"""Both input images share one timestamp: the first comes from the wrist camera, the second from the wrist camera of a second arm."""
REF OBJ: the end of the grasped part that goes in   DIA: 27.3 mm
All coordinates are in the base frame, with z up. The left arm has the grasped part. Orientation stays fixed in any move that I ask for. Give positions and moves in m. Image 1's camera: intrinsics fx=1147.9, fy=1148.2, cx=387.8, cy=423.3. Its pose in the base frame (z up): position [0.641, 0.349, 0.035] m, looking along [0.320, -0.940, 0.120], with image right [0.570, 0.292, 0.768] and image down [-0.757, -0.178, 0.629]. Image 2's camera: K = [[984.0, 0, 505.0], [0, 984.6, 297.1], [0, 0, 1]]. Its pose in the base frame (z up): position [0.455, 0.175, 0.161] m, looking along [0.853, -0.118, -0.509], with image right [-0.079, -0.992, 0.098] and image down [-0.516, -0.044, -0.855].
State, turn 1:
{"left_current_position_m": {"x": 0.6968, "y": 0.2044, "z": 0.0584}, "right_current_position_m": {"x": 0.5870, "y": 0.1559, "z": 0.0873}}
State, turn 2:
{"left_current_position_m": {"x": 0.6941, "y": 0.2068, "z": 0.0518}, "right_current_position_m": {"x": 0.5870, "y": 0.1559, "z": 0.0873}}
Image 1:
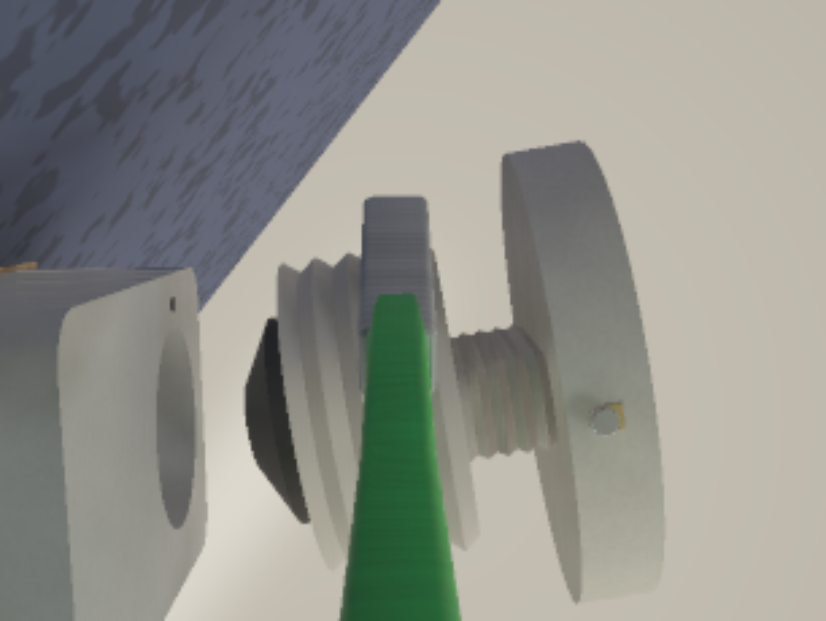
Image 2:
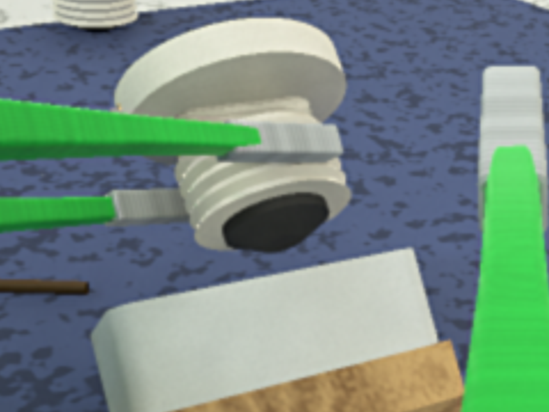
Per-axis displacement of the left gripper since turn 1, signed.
{"x": -0.0027, "y": 0.0024, "z": -0.0066}
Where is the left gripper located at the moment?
{"x": 0.6941, "y": 0.2068, "z": 0.0518}
